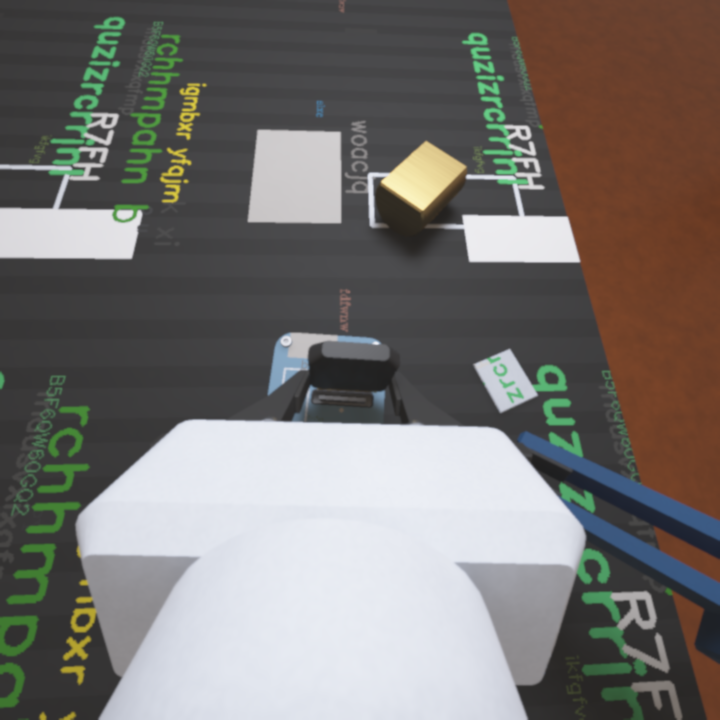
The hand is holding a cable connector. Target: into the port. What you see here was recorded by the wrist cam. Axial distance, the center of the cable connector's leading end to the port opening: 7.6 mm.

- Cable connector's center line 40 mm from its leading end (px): x=356, y=350
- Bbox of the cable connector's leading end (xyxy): [316, 378, 377, 393]
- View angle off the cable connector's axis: 19°
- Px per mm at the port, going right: 2.1
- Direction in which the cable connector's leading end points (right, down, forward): [-0.11, 0.39, 0.92]
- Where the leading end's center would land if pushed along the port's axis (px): x=347, y=389
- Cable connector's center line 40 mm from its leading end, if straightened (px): x=348, y=358
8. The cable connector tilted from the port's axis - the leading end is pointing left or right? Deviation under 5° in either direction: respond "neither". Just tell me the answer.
neither
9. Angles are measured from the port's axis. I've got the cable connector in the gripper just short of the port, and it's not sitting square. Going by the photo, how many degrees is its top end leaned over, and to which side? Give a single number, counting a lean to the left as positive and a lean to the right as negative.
-4°
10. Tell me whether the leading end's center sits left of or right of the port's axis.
Right
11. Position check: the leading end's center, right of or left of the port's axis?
Right
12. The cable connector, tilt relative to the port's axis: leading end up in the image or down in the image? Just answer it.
Down
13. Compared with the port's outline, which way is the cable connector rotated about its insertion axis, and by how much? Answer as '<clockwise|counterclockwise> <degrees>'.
counterclockwise 2
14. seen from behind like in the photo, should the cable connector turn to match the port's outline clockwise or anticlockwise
clockwise
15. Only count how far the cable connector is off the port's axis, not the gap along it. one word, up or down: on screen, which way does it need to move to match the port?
down
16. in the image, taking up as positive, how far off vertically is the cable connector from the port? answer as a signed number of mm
+4.4 mm
